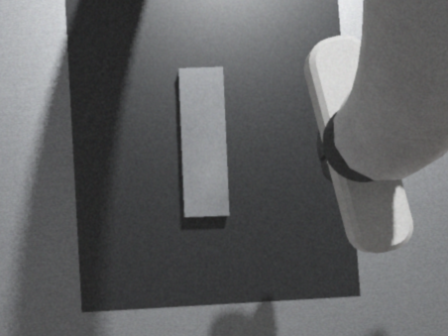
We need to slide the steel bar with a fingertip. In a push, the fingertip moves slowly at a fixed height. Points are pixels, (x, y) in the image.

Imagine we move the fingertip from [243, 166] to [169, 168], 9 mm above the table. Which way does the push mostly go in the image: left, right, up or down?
left

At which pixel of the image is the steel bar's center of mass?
[203, 142]

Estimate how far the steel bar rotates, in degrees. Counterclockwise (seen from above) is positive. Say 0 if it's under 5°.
-44
